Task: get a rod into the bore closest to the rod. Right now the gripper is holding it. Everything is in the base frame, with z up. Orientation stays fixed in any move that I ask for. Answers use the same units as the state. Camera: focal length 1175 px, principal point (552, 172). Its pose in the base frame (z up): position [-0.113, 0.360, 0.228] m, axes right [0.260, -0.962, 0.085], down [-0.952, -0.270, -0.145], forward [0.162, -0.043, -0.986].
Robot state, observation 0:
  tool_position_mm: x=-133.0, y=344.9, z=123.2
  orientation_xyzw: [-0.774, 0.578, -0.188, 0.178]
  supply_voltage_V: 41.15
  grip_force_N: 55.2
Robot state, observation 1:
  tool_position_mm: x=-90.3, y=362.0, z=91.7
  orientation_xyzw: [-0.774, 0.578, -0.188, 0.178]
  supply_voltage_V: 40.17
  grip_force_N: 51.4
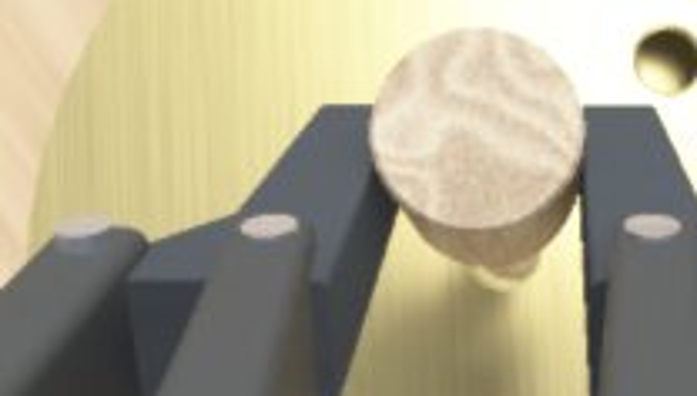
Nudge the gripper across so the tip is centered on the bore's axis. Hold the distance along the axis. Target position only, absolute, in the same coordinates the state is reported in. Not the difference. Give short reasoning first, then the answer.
Now at x=-90.3, y=362.0, z=91.7
Move by x=0.9, y=0.3, z=0.0
x: -90.3 + 0.9 = -89.4
y: 362.0 + 0.3 = 362.3
z: 91.7 + 0.0 = 91.7
=> x=-89.4, y=362.3, z=91.7

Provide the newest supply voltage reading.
40.17 V
